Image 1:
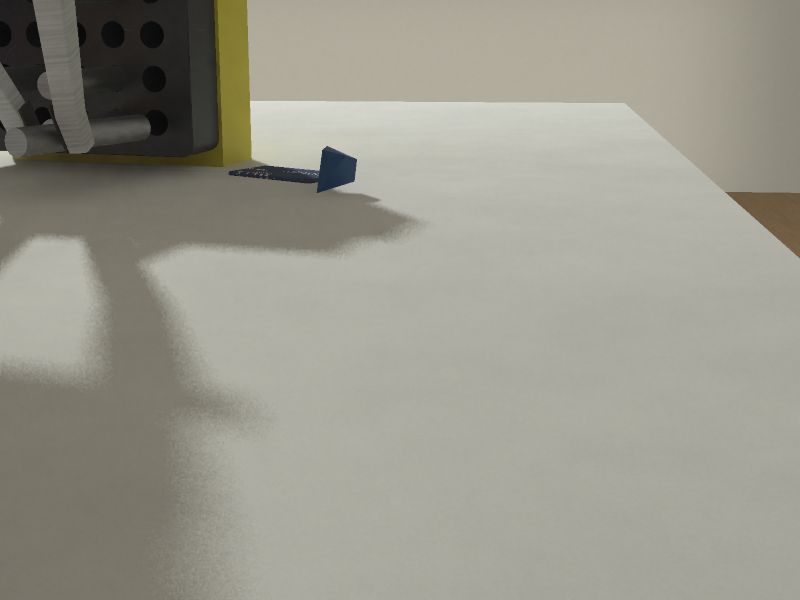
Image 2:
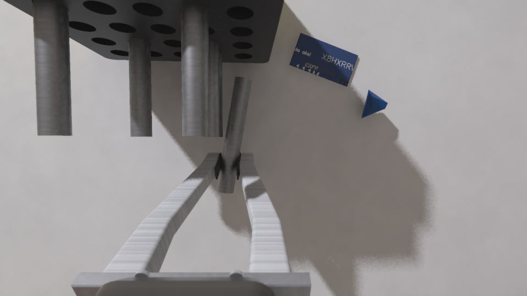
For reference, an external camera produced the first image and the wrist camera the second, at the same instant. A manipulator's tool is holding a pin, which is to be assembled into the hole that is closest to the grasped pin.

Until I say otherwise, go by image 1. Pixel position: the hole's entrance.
(156, 122)

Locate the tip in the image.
(140, 127)

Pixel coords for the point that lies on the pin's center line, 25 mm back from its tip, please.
(107, 131)

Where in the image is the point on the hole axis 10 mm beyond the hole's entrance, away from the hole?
(146, 124)

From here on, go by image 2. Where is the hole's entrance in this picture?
(243, 56)

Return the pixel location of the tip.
(243, 79)

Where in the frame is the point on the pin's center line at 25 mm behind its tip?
(238, 112)

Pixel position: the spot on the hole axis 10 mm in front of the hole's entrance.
(243, 69)

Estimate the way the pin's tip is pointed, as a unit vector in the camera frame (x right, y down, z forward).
[0.16, -0.99, -0.02]

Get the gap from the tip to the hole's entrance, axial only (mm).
16.7

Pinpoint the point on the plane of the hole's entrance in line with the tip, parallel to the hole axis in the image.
(243, 56)

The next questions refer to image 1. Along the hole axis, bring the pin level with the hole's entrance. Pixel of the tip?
(156, 124)

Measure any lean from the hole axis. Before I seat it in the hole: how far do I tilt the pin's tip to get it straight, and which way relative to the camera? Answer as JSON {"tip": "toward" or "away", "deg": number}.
{"tip": "away", "deg": 9}

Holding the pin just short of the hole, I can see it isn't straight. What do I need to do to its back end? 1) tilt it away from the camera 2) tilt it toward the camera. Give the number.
2

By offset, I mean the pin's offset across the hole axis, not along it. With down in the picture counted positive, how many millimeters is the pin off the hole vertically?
0.8 mm

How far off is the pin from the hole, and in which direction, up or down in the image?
0.8 mm down

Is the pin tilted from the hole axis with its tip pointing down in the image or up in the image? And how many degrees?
2° down

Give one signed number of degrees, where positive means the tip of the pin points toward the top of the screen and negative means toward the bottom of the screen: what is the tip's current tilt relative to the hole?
-2

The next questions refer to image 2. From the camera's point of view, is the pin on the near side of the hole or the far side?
The far side.

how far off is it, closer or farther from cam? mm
farther, 0.8 mm
